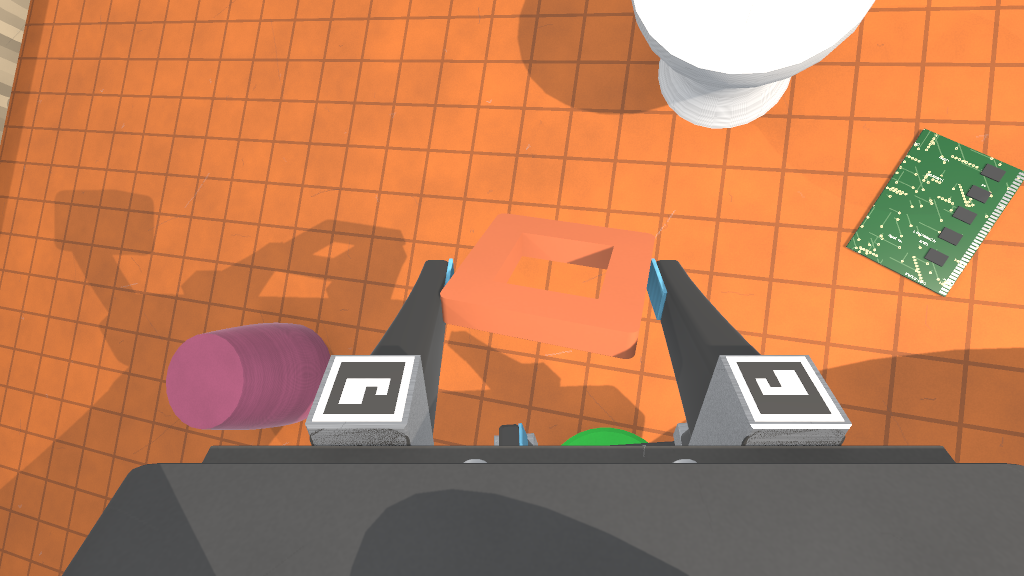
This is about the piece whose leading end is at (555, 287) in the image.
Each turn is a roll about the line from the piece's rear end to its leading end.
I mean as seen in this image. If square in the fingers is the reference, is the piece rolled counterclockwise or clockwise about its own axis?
Clockwise
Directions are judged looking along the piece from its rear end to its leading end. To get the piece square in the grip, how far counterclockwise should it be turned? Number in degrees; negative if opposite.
+17.2
